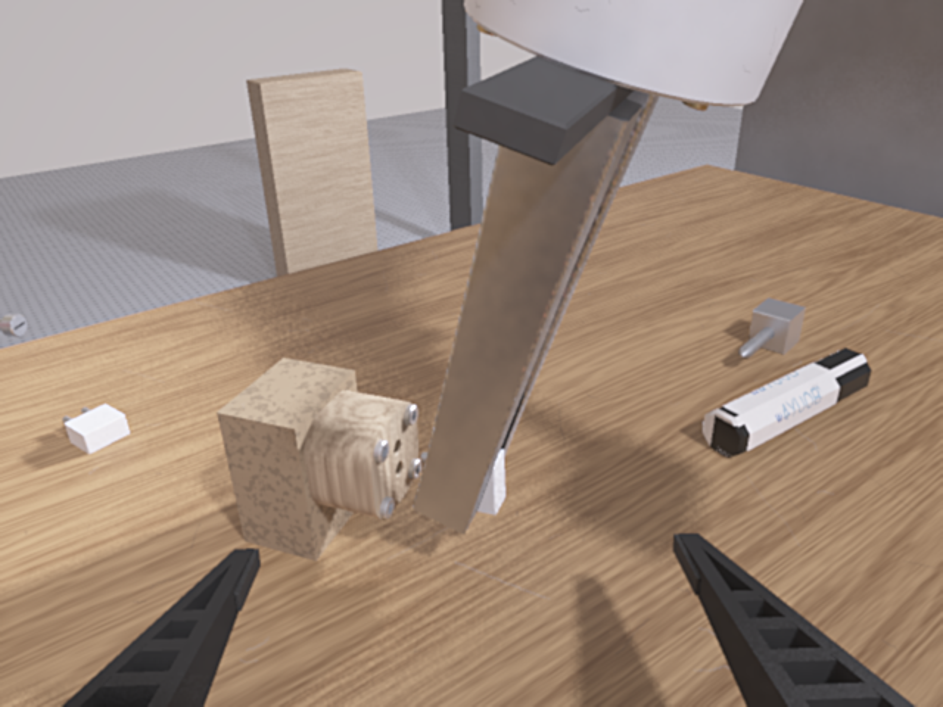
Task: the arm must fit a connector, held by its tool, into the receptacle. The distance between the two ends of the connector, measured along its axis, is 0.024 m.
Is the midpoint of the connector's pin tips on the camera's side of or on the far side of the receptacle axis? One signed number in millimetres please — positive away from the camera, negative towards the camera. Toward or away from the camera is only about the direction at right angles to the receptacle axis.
1
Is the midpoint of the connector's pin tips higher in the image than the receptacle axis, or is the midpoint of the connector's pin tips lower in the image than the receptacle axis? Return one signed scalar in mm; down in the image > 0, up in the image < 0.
1
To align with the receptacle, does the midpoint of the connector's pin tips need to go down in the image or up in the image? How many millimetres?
Up, 1 mm
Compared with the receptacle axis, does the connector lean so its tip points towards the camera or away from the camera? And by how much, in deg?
Away, 1 deg
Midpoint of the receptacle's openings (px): [398, 458]
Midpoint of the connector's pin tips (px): [423, 468]
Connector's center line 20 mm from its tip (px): [486, 479]
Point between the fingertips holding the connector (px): [457, 490]
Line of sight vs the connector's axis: 68 deg
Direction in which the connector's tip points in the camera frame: [-0.93, -0.12, 0.35]
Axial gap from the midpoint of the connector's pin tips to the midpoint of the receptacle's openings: 8 mm
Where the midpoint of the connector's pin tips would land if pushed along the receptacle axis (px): [398, 462]
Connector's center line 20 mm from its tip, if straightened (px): [486, 481]
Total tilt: 2 deg
